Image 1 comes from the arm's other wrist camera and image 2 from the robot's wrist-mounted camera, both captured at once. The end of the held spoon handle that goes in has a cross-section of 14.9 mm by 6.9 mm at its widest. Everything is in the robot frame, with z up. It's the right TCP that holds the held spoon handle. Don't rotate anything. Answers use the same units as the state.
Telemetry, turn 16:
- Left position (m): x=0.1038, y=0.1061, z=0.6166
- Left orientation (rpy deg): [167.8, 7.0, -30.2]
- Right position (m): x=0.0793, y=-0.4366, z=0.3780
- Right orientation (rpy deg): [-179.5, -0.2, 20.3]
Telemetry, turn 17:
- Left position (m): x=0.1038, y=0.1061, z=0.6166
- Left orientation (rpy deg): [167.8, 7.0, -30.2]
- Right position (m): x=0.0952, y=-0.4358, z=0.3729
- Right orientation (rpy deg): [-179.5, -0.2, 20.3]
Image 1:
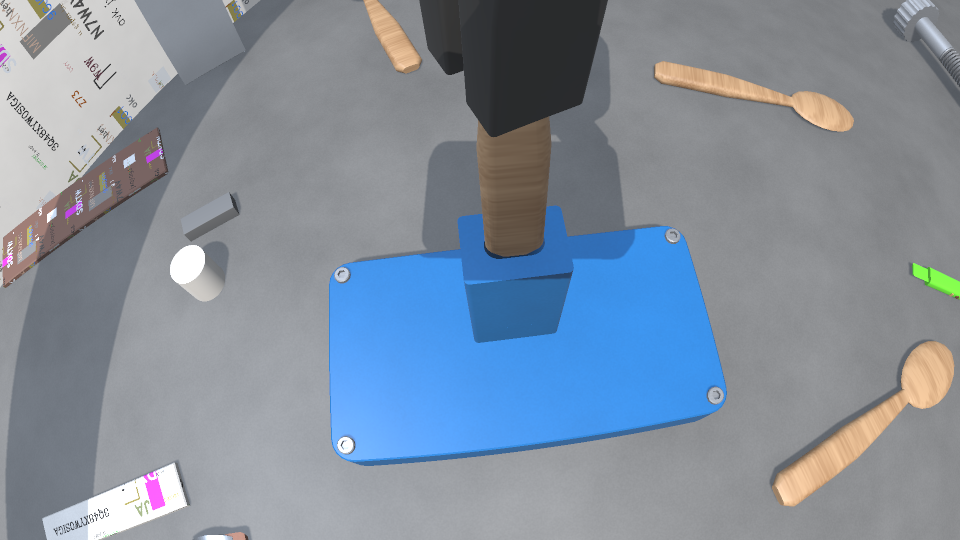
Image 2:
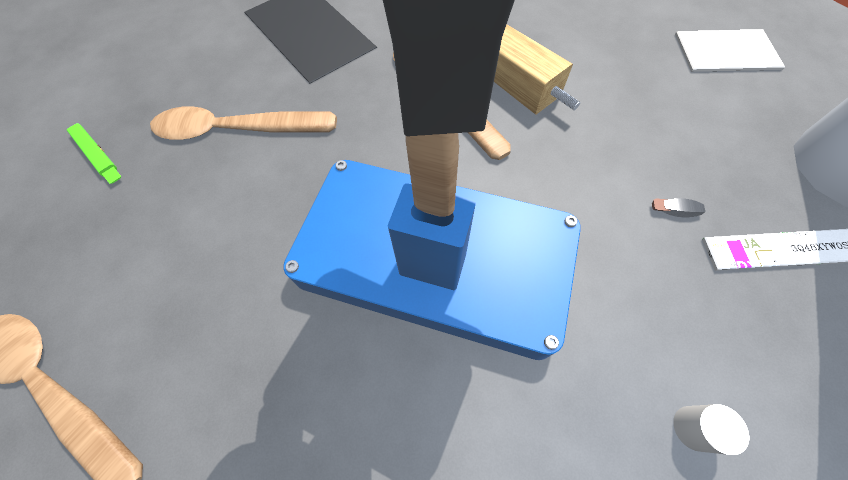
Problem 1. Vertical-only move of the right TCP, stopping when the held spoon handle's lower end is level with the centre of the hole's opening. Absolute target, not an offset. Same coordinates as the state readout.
x=0.0952, y=-0.4358, z=0.3726
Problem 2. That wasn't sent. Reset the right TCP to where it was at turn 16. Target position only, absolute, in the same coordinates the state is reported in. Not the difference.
x=0.0793, y=-0.4366, z=0.3780
